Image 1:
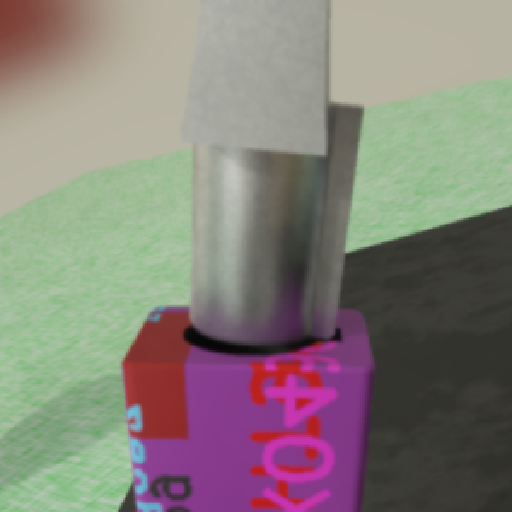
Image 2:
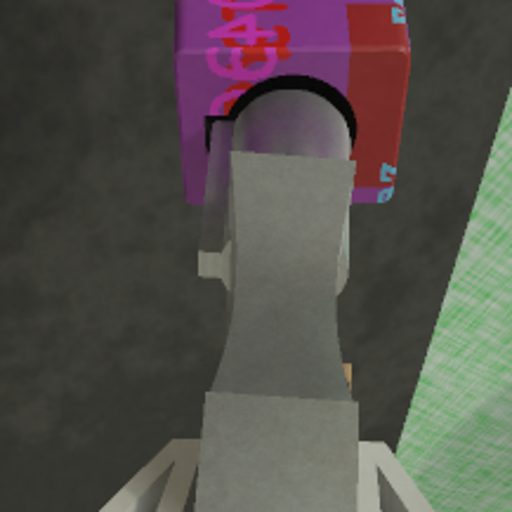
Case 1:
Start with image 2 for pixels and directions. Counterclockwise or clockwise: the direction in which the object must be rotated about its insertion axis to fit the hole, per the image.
counterclockwise

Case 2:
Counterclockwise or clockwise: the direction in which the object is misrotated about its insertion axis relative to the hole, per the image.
clockwise

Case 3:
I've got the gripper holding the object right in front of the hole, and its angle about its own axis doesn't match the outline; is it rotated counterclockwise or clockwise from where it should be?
It's rotated 3° clockwise from where it should be.

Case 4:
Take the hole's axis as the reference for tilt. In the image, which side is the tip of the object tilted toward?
Right
